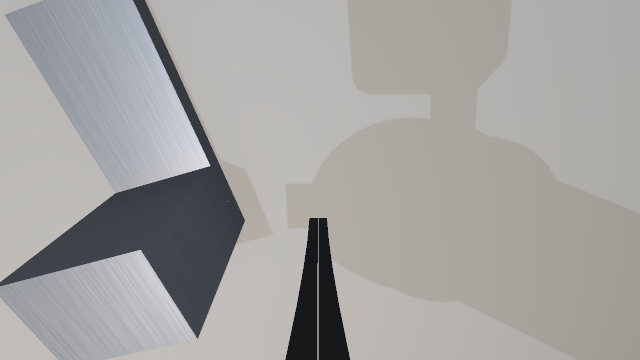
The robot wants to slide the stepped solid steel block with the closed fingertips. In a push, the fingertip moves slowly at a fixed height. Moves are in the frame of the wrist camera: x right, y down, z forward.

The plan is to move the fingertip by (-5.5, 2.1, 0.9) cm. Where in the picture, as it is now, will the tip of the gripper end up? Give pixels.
(174, 276)

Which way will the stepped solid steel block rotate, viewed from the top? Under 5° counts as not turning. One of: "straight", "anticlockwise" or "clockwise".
clockwise

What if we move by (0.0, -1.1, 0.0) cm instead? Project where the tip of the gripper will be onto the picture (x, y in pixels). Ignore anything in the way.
(318, 193)

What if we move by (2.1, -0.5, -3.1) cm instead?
(400, 220)
